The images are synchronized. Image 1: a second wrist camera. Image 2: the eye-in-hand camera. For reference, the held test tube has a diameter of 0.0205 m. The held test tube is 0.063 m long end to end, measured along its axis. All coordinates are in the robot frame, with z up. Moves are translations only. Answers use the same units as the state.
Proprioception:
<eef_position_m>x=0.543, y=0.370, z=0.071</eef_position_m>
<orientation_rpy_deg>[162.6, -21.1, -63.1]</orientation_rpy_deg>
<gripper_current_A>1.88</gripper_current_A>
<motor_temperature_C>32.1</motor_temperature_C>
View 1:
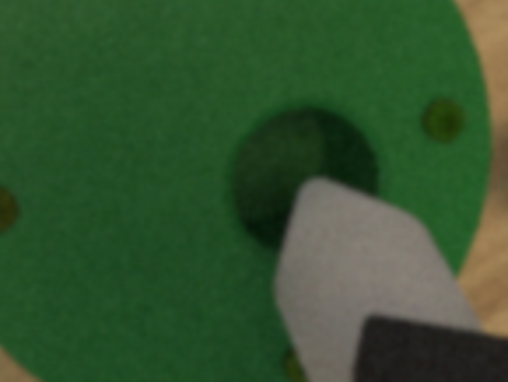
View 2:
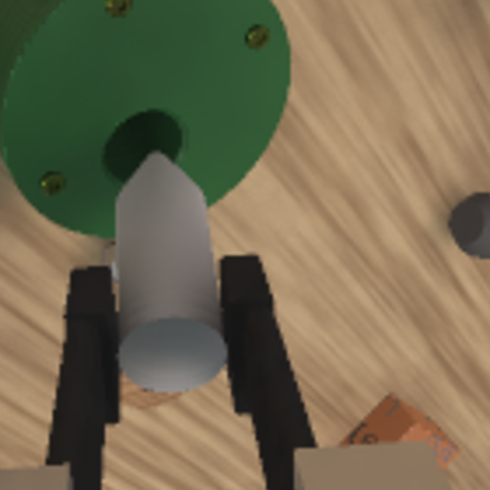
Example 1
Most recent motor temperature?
32.1 C
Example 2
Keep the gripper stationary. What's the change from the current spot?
x=0.000, y=0.000, z=0.000
